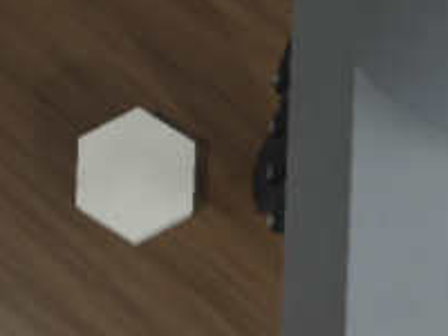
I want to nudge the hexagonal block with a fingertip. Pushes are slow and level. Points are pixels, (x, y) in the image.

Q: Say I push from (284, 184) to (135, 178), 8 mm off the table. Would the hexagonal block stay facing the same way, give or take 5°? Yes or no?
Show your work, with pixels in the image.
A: In the image, it goes mostly left.
The center of mass is at (136, 178).
The push's line passes through the center of mass.
Pushing left, through the center of mass, slides it with almost no turn.
Answer: Yes
